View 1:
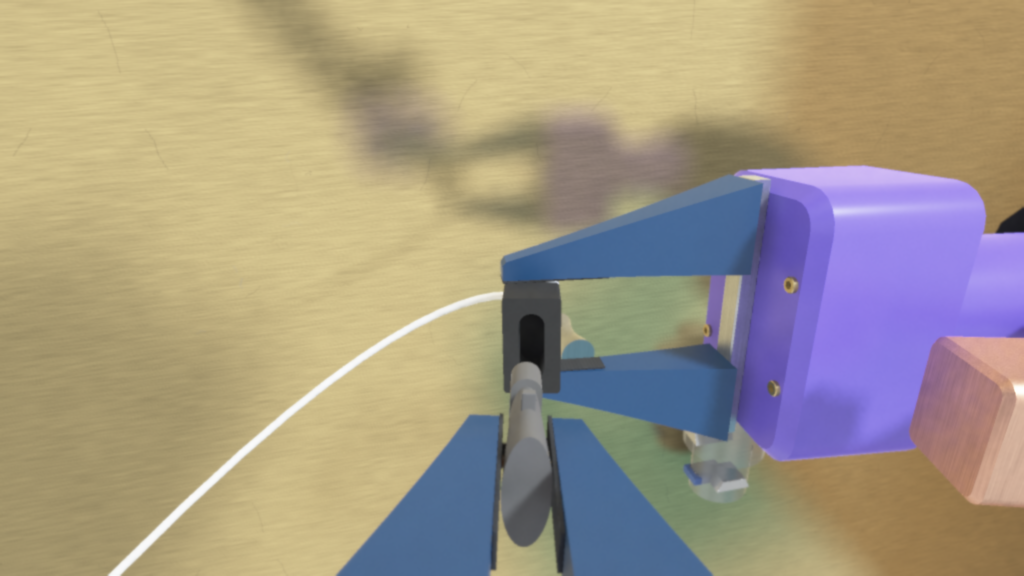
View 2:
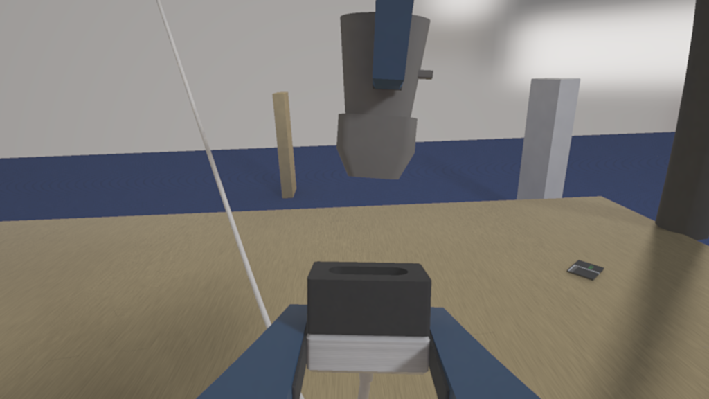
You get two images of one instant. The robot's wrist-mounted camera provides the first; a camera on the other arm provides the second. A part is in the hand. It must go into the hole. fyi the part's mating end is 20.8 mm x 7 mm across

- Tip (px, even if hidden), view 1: [524, 387]
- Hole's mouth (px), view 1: [531, 347]
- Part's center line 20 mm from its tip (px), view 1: [525, 431]
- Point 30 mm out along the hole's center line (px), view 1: [530, 401]
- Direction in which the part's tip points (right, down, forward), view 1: [0.02, -0.28, 0.96]
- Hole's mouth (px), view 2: [368, 270]
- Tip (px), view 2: [373, 177]
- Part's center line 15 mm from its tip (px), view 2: [377, 120]
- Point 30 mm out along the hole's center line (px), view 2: [370, 158]
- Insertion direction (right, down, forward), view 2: [-0.01, 1.00, 0.09]
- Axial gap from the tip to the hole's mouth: 25 mm
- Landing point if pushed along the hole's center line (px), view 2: [371, 268]
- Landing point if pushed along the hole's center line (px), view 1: [525, 344]
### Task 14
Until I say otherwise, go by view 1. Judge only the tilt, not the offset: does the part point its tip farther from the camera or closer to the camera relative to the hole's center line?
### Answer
Farther
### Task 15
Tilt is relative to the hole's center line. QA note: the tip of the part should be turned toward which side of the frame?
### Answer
Right
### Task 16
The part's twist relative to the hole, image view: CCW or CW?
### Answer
CW
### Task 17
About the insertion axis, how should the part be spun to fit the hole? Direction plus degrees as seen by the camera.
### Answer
CCW 4°
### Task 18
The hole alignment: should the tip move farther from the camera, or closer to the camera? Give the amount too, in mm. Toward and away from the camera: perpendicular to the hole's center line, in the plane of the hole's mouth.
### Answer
1 mm farther
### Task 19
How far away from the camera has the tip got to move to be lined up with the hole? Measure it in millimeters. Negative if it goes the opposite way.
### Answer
1
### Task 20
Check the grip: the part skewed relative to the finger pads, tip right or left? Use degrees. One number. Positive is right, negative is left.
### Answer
0
